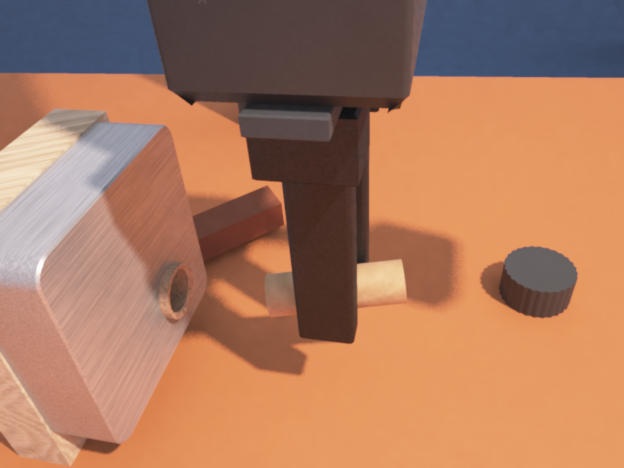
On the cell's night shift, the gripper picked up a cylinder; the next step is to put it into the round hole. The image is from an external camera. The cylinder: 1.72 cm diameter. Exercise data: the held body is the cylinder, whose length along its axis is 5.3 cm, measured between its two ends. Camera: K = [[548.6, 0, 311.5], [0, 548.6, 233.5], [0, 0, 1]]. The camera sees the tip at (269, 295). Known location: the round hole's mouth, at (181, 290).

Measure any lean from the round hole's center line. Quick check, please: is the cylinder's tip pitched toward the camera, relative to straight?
Yes
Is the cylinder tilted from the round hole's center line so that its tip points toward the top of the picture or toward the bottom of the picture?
Down
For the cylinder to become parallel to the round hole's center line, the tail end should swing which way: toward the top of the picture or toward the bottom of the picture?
Down
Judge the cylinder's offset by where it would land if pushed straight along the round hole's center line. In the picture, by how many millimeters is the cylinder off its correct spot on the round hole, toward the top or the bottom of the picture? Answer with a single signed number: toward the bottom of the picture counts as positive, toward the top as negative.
-2.2 mm
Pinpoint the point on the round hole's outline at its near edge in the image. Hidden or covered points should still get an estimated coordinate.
(171, 289)
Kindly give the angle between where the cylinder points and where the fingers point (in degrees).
85°
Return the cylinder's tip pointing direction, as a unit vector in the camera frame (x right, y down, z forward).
[-0.99, 0.11, 0.10]
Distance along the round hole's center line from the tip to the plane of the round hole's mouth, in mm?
38.1 mm
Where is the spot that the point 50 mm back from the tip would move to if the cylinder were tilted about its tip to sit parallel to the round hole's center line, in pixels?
(395, 309)
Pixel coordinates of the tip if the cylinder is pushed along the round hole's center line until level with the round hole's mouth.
(180, 285)
